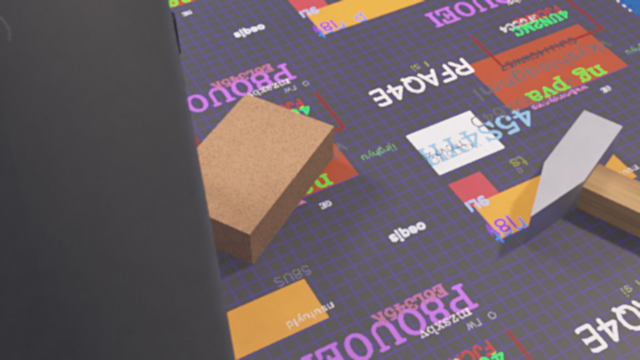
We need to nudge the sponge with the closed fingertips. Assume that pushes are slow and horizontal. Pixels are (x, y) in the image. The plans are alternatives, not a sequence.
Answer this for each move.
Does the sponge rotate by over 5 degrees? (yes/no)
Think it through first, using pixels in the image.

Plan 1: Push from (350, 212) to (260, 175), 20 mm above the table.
Center of mass: (249, 174)
Looking along the push, its line passes 1 mm left of the center of mass.
That leaves almost no lever to turn it.
Answer: no

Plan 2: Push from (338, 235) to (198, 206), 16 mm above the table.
Center of mass: (249, 174)
Looking along the push, its line passes 37 mm left of the center of mass.
Pushing on the left turns it clockwise.
Answer: yes

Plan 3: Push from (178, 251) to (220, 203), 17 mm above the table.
Center of mass: (249, 174)
Looking along the push, its line passes 1 mm left of the center of mass.
That leaves almost no lever to turn it.
Answer: no
